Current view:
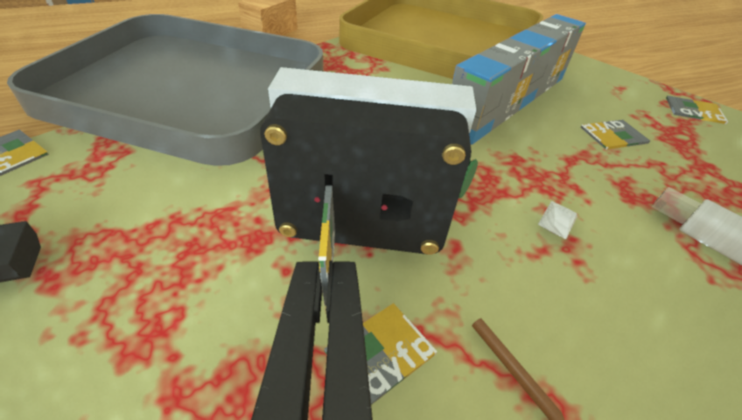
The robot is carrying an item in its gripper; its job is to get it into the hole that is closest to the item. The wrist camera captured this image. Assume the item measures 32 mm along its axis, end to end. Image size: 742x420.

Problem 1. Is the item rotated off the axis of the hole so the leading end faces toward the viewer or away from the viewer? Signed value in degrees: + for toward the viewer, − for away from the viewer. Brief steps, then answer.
If it were straight, the item would be seen about 46° from end-on
It's seen about 45° from end-on
Its tail end leans 46 - 45 = 1° toward the viewer, so its leading end points away from the viewer
Answer: -1
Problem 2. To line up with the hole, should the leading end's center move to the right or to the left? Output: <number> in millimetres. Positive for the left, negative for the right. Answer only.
1.5
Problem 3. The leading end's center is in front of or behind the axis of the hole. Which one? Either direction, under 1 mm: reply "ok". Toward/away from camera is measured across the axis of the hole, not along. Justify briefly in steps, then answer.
Leading end at (330, 210), hole at (329, 200)
Gap along the axis ≈ 2.4 mm
Pushed straight in, it lands at (331, 206)
Its miss has a component of 4.5 px away from the viewer
Scale that way ≈ 1.93 px/mm
Offset = 4.5 / 1.93 = 2.3 mm
Answer: behind
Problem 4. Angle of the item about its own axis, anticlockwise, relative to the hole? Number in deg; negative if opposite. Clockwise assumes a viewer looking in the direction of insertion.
3
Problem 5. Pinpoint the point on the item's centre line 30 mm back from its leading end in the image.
(325, 279)
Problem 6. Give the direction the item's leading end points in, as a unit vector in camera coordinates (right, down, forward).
[0.00, -0.70, 0.72]
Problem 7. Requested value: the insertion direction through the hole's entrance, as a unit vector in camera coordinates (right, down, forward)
[0.12, -0.70, 0.71]
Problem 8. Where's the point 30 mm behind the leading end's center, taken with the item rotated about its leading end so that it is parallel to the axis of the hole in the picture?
(313, 278)
